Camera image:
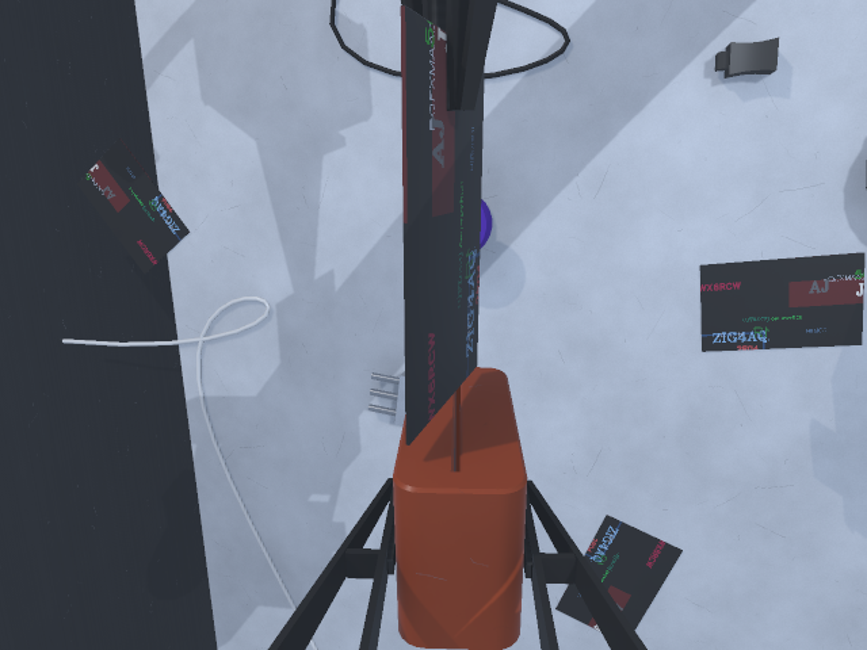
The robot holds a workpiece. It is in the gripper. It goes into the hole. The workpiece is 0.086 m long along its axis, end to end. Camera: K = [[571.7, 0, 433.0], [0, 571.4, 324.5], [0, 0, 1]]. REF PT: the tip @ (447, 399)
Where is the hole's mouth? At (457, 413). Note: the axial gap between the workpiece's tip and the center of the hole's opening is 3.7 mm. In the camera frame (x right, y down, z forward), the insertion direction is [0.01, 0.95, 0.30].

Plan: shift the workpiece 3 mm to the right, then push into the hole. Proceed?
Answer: No. Turn the workpiece 17° anticlockwise, as seen from its back end. Then make that move, and push it straight in.

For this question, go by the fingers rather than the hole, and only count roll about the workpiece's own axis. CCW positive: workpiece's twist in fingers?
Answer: +30°

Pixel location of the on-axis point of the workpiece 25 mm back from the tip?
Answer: (448, 306)

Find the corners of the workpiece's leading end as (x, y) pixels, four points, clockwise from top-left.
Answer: (473, 367), (476, 368), (412, 443), (408, 442)

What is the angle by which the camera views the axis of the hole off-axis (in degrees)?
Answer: 64

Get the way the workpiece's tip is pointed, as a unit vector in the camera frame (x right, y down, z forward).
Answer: [0.00, 0.96, 0.27]

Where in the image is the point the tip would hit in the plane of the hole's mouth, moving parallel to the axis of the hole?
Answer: (447, 412)

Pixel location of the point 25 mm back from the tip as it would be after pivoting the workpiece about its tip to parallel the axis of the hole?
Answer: (447, 306)
